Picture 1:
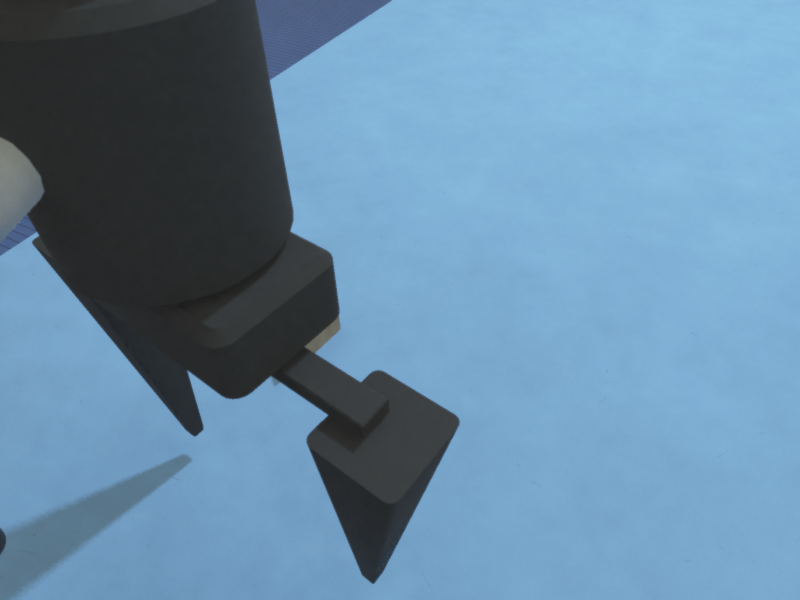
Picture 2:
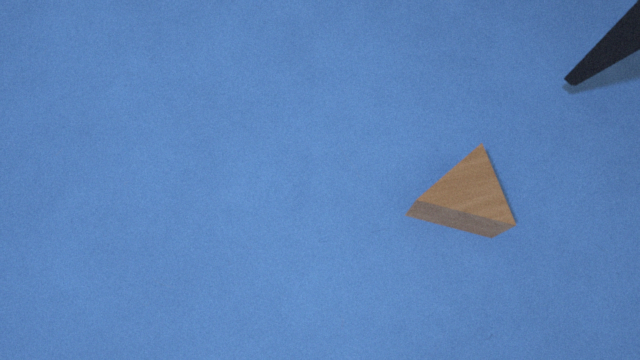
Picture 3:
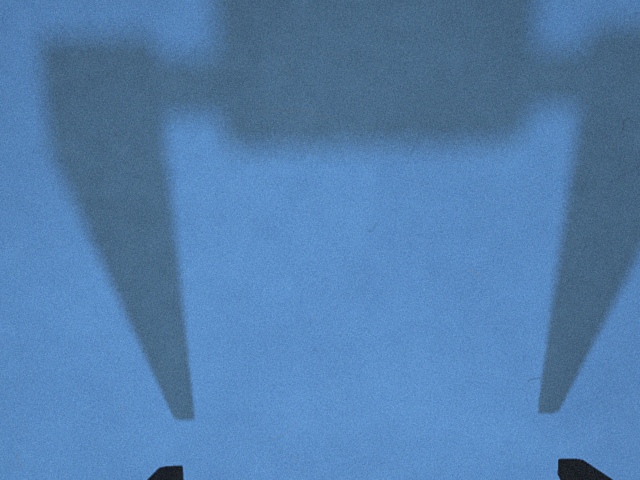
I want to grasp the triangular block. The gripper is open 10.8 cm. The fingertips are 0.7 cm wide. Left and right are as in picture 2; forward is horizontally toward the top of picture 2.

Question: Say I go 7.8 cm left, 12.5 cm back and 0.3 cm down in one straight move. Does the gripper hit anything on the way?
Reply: Yes
